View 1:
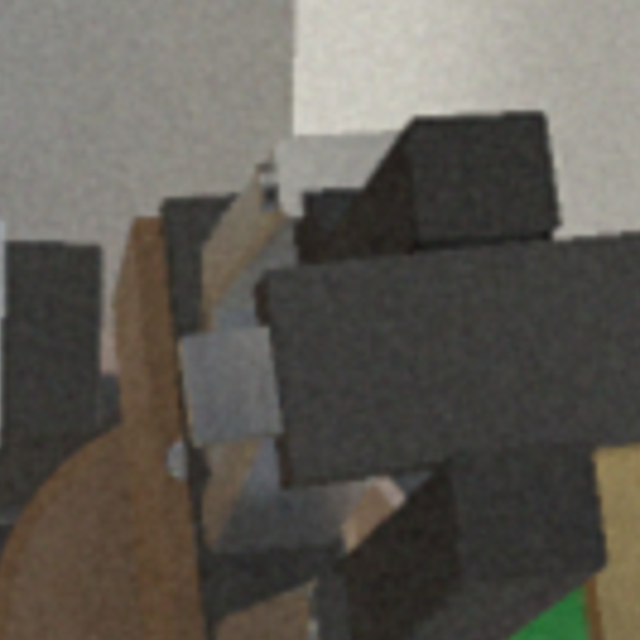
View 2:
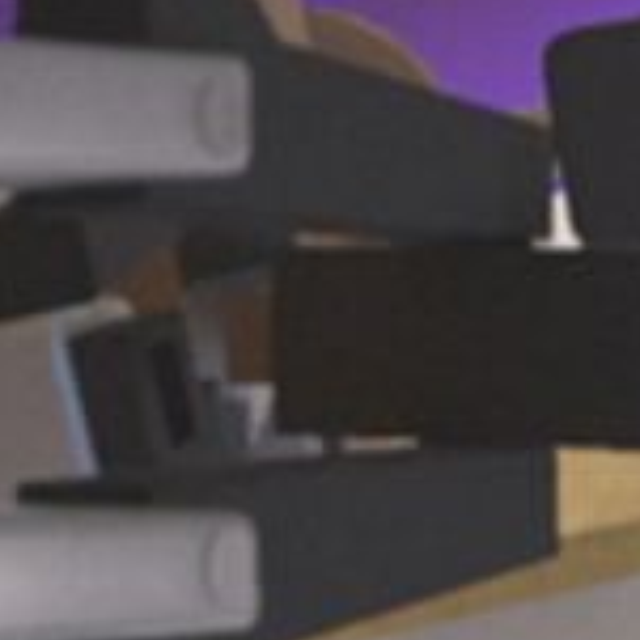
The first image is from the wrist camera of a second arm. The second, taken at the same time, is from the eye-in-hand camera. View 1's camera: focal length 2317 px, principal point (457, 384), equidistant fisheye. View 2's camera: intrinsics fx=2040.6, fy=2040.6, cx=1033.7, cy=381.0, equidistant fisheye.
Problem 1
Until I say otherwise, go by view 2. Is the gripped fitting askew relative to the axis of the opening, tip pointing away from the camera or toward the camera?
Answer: Toward
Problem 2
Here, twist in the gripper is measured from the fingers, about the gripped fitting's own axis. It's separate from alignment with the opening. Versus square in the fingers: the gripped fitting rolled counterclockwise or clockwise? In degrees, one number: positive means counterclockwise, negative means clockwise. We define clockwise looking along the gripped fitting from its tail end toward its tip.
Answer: 4
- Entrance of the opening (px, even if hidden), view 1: (95, 337)
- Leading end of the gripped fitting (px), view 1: (186, 392)
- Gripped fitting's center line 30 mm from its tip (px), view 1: (582, 345)
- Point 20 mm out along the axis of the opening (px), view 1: (363, 343)
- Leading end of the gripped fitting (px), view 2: (232, 336)
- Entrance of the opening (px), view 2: (173, 393)
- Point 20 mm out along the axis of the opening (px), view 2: (359, 371)
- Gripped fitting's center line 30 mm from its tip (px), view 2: (547, 344)
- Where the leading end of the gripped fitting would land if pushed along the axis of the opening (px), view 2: (175, 344)
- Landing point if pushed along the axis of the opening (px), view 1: (97, 390)
